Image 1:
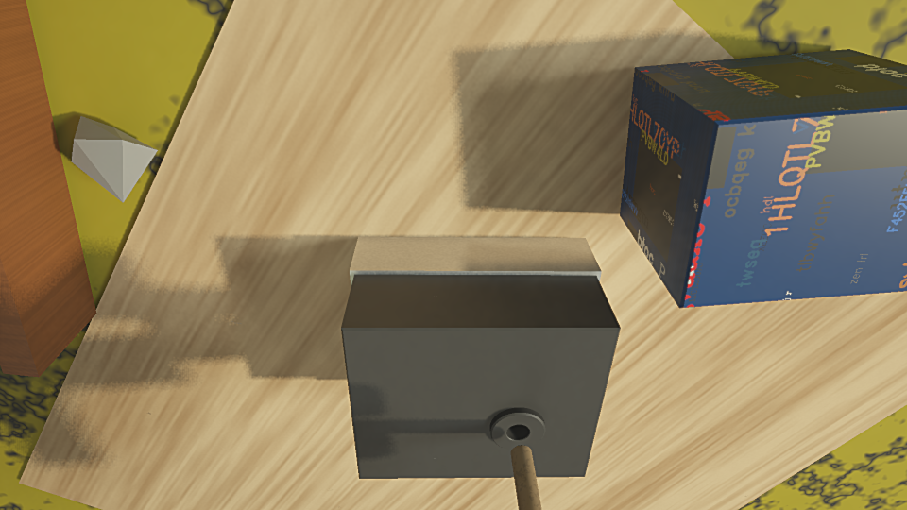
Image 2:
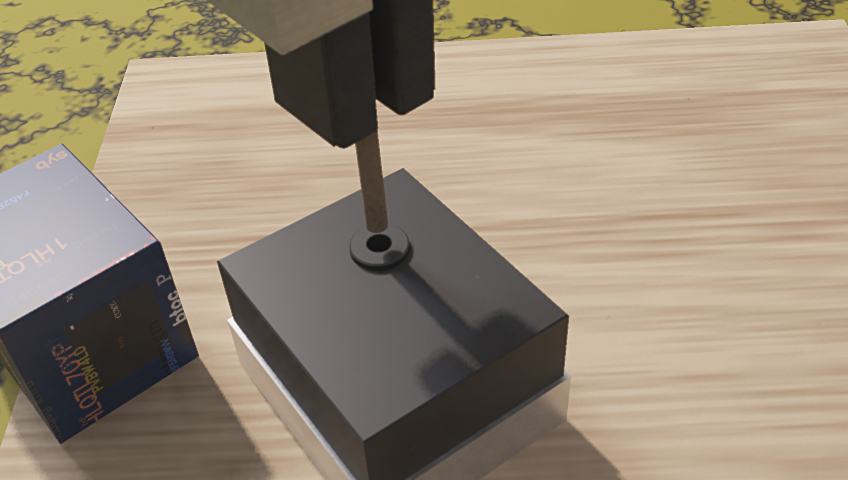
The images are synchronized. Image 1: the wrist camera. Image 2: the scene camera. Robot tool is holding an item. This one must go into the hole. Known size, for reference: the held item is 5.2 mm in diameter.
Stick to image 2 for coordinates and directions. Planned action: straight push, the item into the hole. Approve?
Yes. It's lined up and straight, so push it straight in.
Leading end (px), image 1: [520, 450]
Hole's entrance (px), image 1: [518, 432]
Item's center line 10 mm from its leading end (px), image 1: [526, 486]
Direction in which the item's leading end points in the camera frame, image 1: [-0.02, -0.52, 0.86]
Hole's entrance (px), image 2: [379, 243]
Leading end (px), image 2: [377, 226]
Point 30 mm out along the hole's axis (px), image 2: [368, 145]
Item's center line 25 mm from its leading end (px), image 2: [367, 144]
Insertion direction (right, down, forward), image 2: [0.05, 0.71, 0.70]
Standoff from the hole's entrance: 5.4 mm
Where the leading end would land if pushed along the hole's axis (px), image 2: [379, 243]
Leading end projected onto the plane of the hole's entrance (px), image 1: [517, 432]
